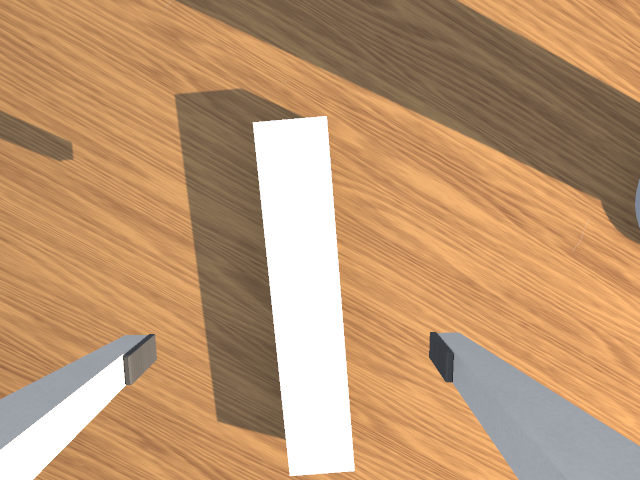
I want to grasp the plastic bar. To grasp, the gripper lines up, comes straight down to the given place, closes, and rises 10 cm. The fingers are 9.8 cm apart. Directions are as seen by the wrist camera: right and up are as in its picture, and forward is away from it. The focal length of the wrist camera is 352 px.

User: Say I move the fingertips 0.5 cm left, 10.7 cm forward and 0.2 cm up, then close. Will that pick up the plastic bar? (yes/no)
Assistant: yes

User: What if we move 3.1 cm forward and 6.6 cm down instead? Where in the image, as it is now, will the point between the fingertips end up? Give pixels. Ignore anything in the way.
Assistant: [298, 472]

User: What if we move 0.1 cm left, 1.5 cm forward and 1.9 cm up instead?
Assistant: [292, 287]

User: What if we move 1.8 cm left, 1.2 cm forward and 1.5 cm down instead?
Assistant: [250, 374]

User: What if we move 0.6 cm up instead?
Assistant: [292, 327]
